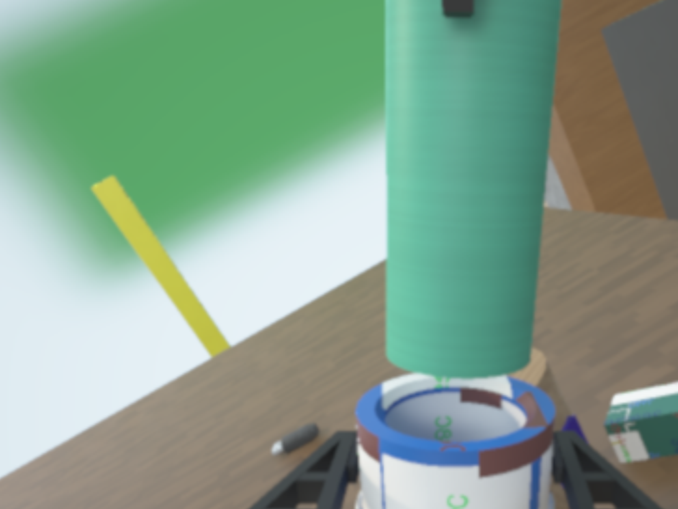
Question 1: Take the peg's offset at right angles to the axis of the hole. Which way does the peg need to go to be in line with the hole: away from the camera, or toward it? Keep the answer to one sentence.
It needs to go toward the camera.
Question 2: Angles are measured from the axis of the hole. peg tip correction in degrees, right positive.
2
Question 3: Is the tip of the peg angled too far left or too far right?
Too far left
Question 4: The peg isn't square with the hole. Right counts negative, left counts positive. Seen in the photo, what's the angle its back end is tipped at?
-2°
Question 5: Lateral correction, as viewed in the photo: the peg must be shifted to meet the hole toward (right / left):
Left
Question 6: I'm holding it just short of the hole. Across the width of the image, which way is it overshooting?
To the right.
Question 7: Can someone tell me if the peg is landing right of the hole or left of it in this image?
It's landing right of it.
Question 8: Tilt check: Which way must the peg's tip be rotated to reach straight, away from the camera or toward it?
The tip must be rotated 2° away from the camera.
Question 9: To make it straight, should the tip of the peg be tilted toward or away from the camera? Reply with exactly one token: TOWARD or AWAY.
AWAY
